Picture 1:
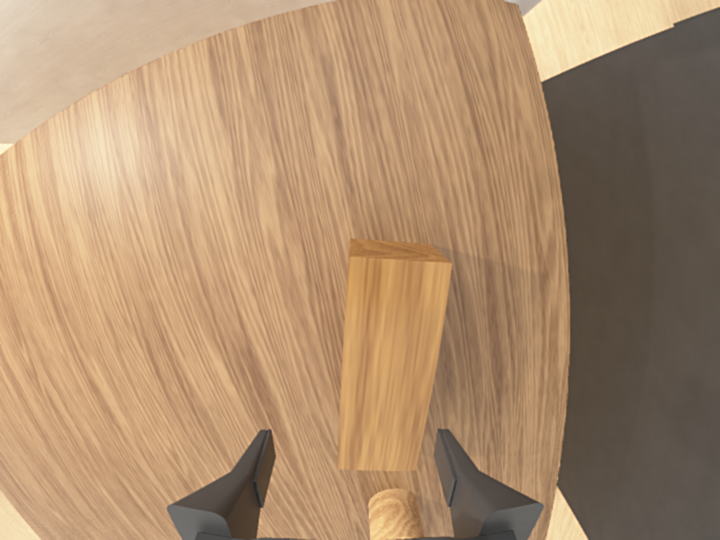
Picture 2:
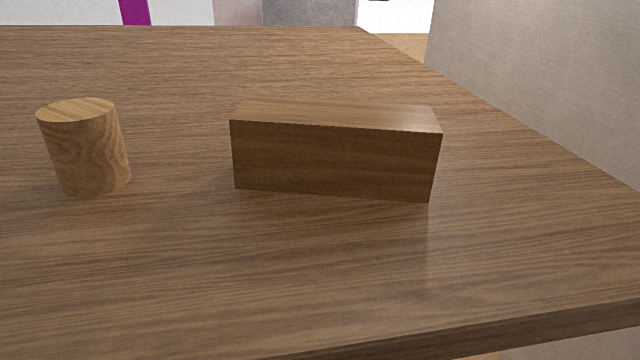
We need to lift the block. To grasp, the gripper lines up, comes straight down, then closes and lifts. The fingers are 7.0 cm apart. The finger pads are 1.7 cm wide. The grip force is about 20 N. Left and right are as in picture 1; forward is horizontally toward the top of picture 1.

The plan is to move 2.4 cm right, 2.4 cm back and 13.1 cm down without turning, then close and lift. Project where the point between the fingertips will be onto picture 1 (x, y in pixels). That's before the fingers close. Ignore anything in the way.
(384, 355)

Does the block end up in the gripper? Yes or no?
Yes
